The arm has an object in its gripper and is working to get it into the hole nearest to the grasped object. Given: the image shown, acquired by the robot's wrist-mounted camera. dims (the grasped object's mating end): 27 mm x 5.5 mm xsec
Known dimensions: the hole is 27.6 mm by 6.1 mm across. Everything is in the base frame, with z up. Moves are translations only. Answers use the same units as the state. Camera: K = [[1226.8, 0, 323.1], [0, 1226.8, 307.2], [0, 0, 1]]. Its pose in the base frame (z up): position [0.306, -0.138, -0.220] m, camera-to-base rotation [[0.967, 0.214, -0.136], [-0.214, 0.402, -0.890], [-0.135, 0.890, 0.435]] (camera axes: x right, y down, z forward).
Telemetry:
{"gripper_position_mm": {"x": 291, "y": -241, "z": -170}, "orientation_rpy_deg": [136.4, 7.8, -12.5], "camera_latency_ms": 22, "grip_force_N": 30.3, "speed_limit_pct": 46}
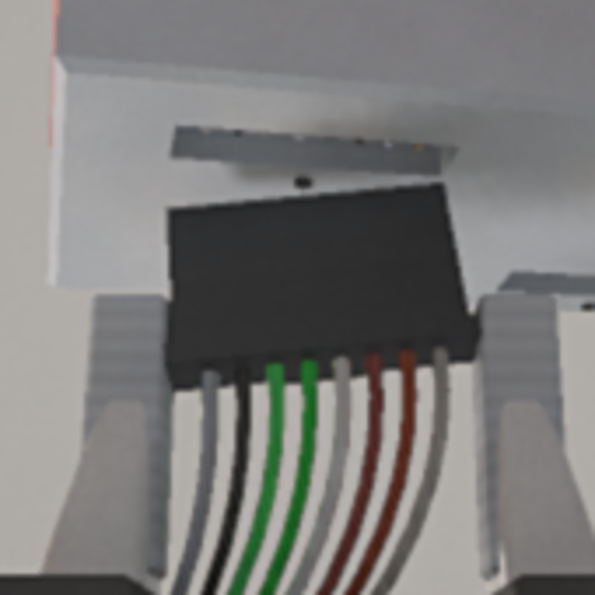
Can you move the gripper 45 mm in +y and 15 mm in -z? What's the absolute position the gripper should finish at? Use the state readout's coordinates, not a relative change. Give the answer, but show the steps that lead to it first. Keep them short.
Now at {"x": 291, "y": -241, "z": -170}
Move by {"x": 0, "y": 45, "z": -15}
x: 291 + 0 = 291
y: -241 + 45 = -196
z: -170 - 15 = -185
So: {"x": 291, "y": -196, "z": -185}

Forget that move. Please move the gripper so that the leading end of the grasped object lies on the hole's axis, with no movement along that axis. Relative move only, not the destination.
{"x": 1, "y": 2, "z": -3}

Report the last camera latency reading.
22 ms
